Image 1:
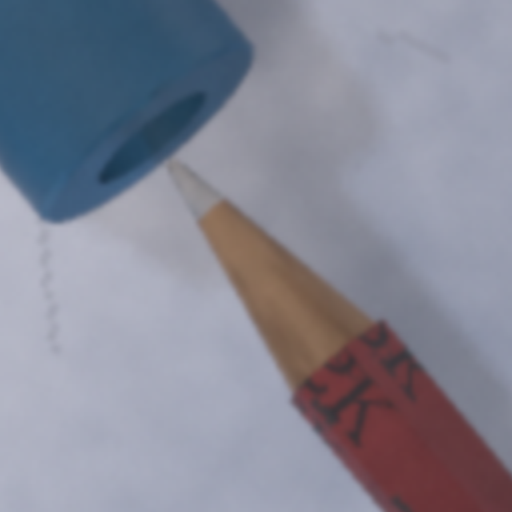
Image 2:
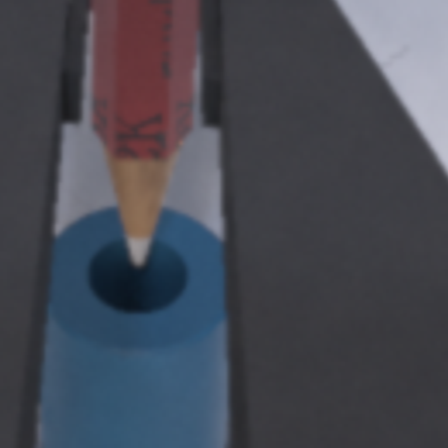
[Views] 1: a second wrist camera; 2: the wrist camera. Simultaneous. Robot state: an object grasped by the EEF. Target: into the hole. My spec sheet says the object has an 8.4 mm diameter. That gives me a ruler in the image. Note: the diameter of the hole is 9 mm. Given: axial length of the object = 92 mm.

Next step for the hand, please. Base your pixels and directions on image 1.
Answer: It's lined up and straight, so push it straight in.
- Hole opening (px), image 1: (152, 138)
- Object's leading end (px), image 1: (170, 161)
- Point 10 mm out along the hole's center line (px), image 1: (252, 259)
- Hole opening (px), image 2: (137, 274)
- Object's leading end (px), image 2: (138, 260)
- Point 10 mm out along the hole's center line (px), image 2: (139, 197)
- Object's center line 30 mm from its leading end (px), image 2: (144, 5)
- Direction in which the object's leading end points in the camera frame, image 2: [-0.02, 0.76, 0.65]
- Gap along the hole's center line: 2 mm
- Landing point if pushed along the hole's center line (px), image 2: (138, 274)
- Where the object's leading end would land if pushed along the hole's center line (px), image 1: (151, 138)
